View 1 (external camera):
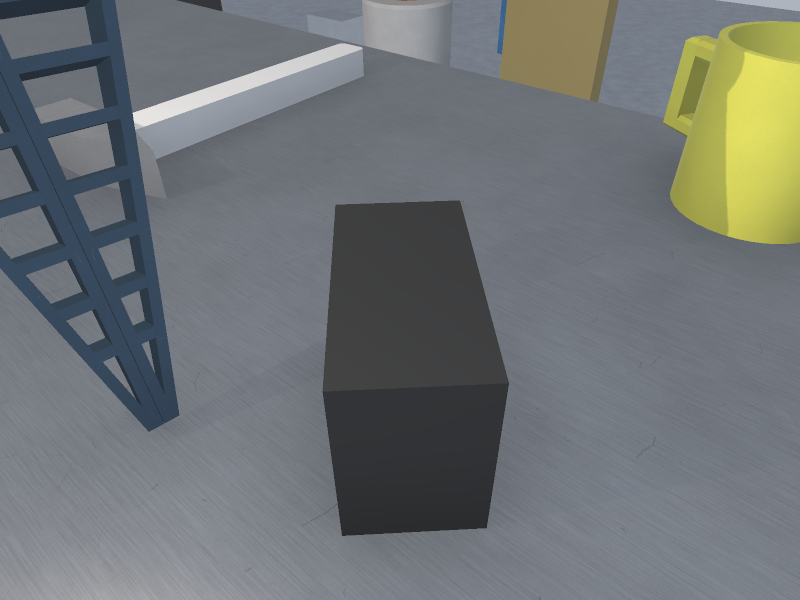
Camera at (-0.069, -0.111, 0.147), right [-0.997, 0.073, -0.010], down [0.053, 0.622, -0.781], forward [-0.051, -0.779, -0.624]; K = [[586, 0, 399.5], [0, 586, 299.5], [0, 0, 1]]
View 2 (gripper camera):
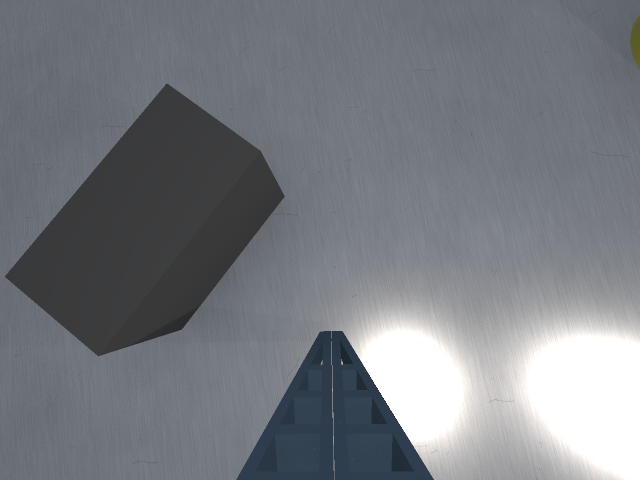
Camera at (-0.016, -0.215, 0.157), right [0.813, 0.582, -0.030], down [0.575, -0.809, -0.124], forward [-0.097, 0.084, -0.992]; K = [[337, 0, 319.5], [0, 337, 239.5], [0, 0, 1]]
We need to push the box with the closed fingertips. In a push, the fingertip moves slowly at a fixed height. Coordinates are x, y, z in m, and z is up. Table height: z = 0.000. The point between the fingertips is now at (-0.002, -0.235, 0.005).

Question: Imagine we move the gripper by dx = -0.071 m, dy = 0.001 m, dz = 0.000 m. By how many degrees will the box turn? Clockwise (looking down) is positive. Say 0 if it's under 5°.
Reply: 0
